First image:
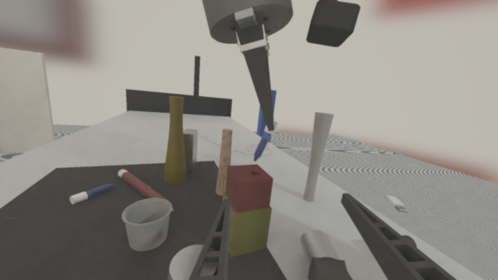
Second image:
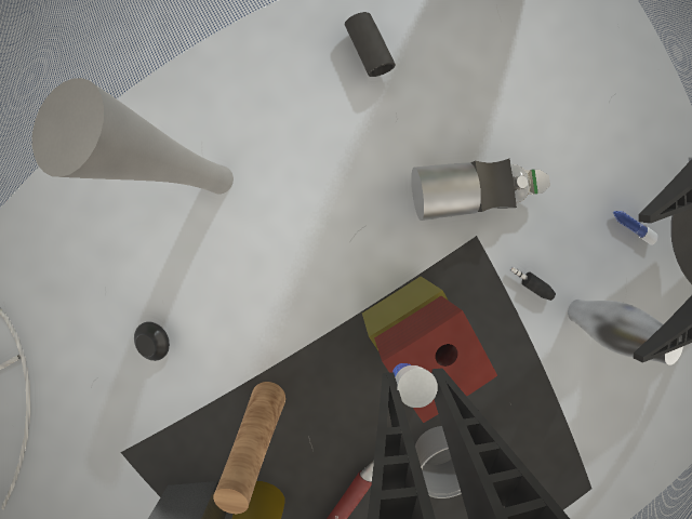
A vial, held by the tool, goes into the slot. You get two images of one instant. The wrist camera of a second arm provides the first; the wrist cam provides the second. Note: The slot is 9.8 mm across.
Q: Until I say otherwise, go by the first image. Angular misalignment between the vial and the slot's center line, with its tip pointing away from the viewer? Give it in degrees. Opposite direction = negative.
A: -4
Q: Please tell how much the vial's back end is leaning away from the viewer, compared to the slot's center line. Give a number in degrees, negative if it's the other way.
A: 4
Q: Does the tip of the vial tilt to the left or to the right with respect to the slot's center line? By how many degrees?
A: 19° left
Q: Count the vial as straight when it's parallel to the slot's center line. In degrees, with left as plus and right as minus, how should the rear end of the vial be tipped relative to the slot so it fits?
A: +19°
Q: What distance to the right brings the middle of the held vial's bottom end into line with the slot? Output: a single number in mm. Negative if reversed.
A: 2.4
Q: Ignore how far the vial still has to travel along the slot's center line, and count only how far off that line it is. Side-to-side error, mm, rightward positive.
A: -2.4 mm
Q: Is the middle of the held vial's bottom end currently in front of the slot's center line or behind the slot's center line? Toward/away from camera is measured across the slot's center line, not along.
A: Behind
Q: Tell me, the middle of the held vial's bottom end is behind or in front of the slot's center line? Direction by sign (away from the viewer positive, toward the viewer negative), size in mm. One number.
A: 19.6
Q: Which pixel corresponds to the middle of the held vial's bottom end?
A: (254, 161)
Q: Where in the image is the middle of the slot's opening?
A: (255, 173)
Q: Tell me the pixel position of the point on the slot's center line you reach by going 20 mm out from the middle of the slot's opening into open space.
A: (257, 154)
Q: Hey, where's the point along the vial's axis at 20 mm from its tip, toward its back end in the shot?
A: (262, 145)
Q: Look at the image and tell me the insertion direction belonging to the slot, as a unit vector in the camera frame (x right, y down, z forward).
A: [-0.10, 0.97, 0.22]
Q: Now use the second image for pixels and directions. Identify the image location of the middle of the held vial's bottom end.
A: (402, 372)
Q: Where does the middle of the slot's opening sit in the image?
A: (446, 355)
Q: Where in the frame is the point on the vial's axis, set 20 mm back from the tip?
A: (406, 377)
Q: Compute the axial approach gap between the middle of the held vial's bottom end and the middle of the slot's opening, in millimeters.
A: 5.4
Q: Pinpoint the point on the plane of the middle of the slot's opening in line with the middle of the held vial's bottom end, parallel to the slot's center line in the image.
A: (399, 367)
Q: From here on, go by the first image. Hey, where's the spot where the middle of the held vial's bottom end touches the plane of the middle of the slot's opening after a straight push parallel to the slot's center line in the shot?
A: (253, 165)
